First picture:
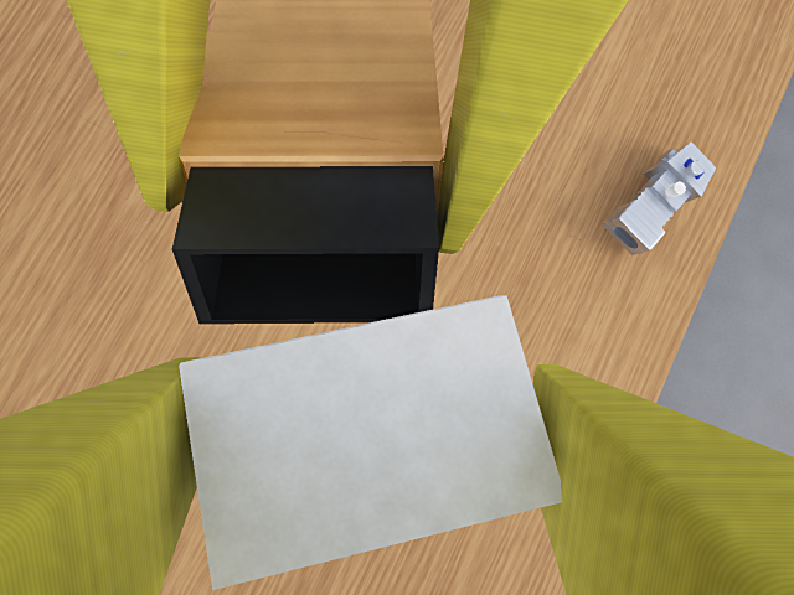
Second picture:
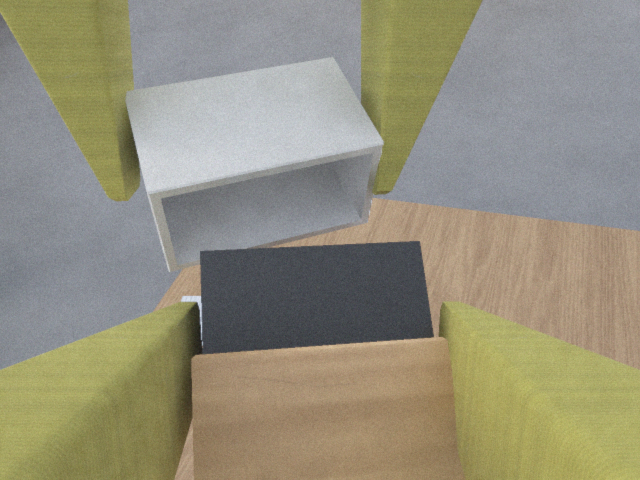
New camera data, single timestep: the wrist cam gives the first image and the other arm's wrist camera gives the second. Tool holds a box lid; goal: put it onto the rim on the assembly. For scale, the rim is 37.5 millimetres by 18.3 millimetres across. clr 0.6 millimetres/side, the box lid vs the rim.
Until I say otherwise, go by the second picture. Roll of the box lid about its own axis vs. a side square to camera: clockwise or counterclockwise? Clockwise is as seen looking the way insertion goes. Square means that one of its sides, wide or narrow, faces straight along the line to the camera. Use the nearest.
Counterclockwise
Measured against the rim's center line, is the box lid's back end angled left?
Yes
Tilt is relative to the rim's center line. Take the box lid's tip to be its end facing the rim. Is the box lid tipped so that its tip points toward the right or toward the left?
Its tip points toward the right.
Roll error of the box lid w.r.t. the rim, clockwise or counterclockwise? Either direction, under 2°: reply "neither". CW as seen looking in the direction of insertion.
neither
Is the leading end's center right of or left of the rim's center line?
Left
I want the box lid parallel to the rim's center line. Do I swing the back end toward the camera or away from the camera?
Toward
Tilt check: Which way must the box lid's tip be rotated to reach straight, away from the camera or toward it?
The tip must be rotated 18.8° away from the camera.
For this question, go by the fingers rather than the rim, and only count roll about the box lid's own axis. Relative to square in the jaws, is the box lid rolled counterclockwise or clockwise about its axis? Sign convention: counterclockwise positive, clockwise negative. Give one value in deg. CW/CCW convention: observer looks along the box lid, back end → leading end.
-1.1
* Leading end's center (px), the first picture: [347, 347]
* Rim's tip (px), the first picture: [311, 288]
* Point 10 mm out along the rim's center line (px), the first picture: [307, 344]
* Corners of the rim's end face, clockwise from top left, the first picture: [171, 249], [439, 248], [431, 322], [199, 324]
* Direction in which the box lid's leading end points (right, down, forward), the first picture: [-0.23, -0.93, 0.28]
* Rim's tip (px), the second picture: [307, 260]
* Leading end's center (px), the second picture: [272, 210]
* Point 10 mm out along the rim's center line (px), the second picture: [302, 209]
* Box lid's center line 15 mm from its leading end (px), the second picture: [251, 156]
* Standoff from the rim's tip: 0.010 m
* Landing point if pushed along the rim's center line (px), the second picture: [276, 262]
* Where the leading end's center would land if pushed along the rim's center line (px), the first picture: [349, 291]
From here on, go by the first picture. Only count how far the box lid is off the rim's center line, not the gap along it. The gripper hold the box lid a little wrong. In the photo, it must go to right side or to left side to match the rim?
Left side
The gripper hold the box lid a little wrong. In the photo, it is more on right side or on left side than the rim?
Right side
